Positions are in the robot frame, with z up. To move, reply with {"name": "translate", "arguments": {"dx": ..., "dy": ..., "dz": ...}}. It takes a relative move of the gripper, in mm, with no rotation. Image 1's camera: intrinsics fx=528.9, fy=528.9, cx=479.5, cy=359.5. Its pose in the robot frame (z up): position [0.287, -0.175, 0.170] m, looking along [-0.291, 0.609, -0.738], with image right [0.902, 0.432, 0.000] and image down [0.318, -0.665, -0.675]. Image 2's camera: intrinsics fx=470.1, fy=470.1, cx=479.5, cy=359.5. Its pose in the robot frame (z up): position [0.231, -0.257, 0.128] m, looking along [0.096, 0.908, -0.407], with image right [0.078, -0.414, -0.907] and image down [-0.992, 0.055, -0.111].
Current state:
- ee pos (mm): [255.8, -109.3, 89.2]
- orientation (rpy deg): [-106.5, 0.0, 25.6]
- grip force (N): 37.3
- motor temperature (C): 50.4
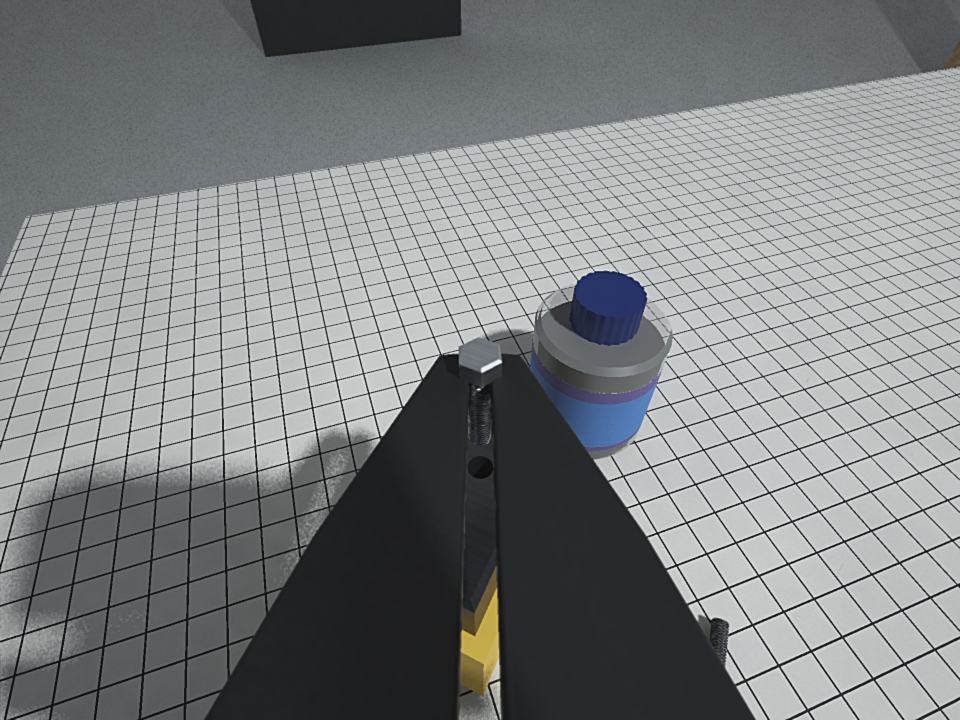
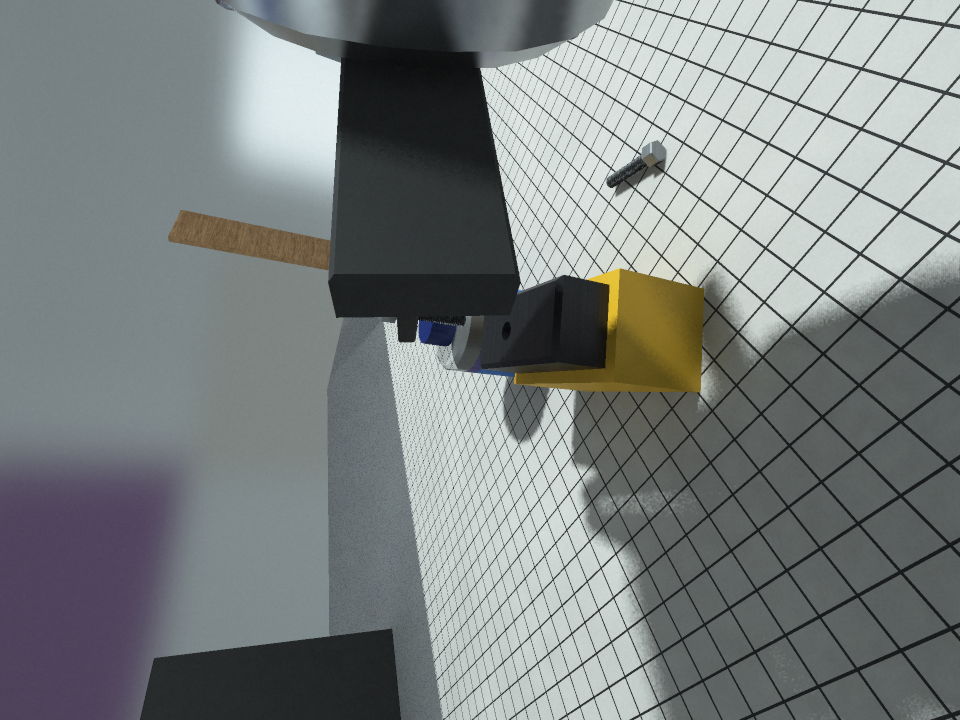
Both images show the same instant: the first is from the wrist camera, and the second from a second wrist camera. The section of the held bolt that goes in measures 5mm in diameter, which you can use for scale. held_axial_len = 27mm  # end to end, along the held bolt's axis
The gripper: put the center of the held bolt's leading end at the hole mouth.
{"name": "translate", "arguments": {"dx": -1.1, "dy": 2.6, "dz": -17.5}}
